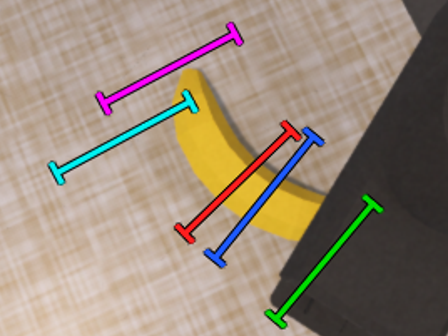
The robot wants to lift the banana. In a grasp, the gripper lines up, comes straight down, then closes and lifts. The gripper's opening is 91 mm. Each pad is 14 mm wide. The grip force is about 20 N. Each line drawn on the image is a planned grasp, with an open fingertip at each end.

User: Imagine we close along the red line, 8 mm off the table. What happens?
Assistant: It's held firmly, and lifts cleanly.
